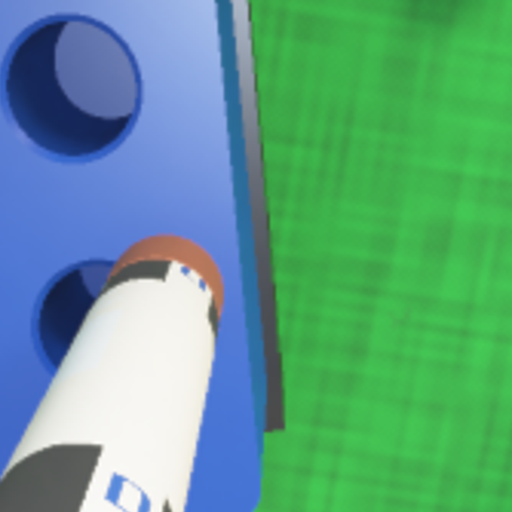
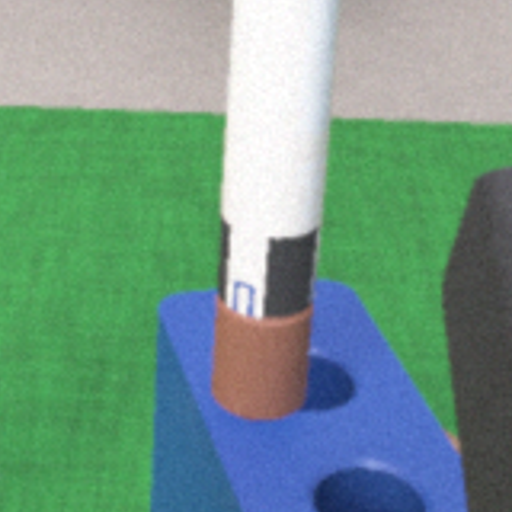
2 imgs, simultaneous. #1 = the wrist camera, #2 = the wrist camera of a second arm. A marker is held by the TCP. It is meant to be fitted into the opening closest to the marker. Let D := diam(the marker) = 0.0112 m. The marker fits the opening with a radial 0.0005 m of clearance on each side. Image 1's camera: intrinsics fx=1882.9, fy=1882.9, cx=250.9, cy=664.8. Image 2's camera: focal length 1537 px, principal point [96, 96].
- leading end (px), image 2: [257, 397]
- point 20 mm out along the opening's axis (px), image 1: [77, 374]
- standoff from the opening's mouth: 0 mm
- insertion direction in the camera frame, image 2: [-0.02, 0.91, 0.42]
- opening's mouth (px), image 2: [305, 377]

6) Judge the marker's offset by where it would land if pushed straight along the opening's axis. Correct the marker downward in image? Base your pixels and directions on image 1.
Yes

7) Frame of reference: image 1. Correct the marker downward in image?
Yes
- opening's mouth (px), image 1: [99, 329]
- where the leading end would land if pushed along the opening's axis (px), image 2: [257, 398]

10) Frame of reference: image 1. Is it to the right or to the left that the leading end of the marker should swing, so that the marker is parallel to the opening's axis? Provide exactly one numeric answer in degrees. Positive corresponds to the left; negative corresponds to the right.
0
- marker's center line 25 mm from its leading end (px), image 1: [147, 345]
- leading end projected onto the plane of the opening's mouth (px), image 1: [166, 291]
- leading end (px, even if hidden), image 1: [166, 291]
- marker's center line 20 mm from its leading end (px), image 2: [268, 253]
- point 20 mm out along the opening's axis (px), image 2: [318, 235]
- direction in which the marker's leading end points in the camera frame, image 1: [0.02, -0.37, 0.93]
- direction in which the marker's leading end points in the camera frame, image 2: [-0.02, 0.91, 0.42]
